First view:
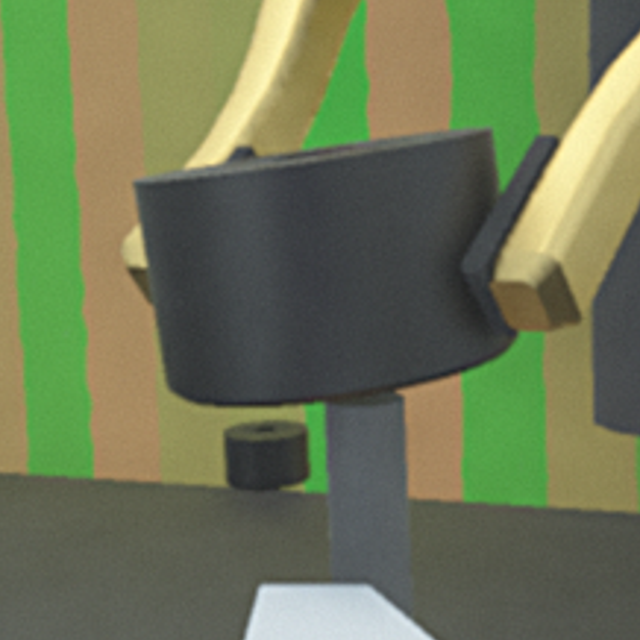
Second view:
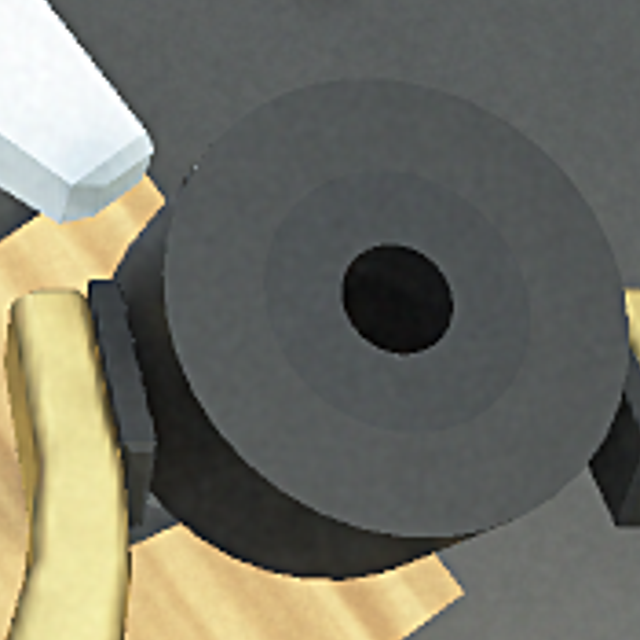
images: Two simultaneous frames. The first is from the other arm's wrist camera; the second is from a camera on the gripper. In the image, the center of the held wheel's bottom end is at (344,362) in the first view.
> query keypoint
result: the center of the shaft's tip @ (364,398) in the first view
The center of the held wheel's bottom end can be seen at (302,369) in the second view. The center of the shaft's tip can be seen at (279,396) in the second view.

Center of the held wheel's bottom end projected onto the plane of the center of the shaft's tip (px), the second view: (290,377)
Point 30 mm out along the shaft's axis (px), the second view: (402,320)
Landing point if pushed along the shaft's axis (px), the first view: (346,400)
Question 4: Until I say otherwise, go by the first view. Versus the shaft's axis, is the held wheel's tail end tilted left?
Yes
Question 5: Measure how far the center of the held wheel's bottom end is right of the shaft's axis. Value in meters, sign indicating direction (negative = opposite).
-0.0016
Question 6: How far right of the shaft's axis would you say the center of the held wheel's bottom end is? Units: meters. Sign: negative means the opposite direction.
-0.0016
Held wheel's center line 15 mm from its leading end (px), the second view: (375,315)
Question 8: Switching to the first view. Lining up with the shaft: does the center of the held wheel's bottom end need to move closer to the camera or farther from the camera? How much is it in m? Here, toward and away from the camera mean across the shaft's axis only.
Farther, 0.0006 m
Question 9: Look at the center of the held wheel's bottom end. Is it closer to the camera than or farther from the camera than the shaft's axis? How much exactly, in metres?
Closer, 0.0006 m
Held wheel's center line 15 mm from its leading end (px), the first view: (319,199)
